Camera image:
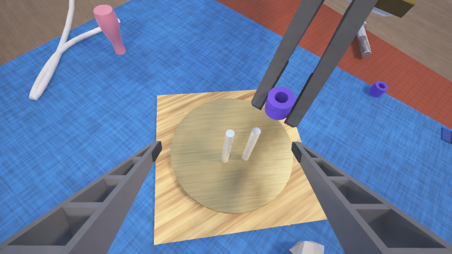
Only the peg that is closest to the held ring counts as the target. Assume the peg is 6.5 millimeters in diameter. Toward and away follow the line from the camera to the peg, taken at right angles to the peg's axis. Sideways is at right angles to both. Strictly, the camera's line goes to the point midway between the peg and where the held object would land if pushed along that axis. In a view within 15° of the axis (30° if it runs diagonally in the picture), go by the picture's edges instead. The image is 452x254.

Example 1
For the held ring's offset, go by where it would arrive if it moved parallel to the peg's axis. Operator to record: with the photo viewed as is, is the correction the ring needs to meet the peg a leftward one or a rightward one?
Leftward

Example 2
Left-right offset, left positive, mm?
-6.4 mm
